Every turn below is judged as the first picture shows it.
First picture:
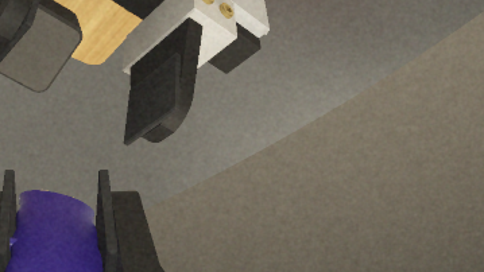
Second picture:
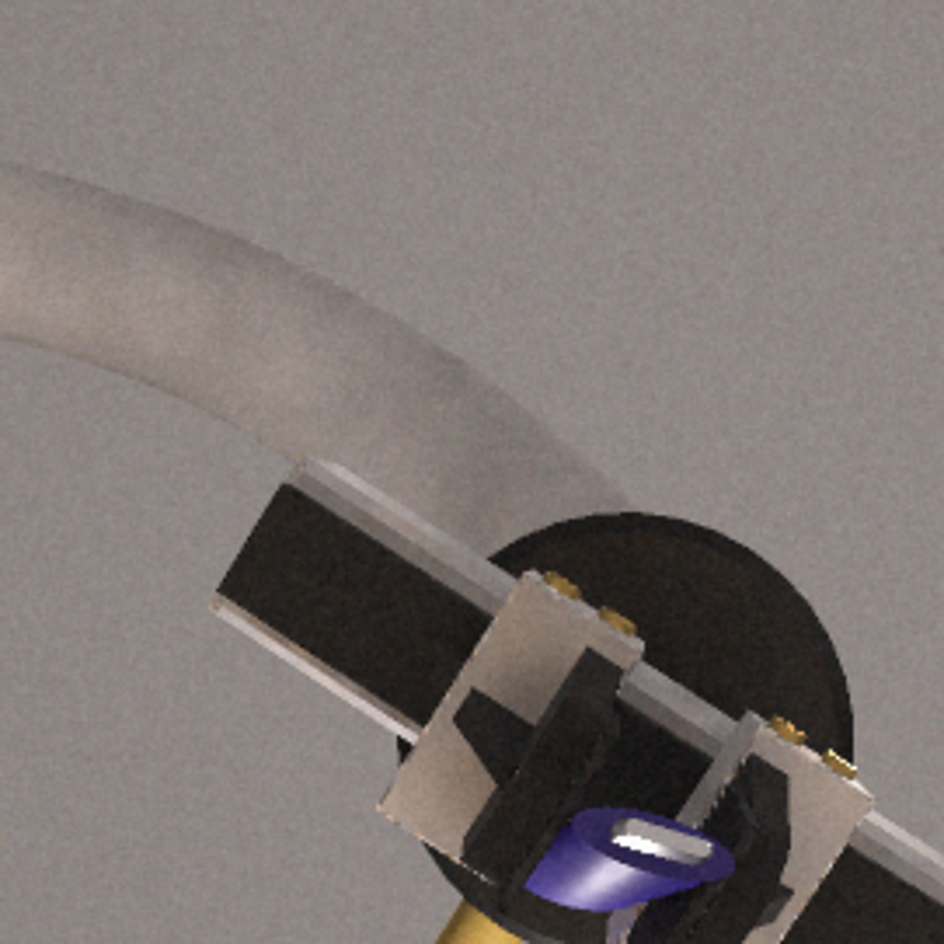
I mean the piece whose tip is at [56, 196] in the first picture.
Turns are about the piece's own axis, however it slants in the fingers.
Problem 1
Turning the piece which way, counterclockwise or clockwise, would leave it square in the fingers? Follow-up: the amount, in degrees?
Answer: Counterclockwise, 15.6°
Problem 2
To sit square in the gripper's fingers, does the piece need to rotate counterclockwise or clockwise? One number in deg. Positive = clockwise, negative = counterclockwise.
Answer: -15.6
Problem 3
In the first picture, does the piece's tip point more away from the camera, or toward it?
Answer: Away
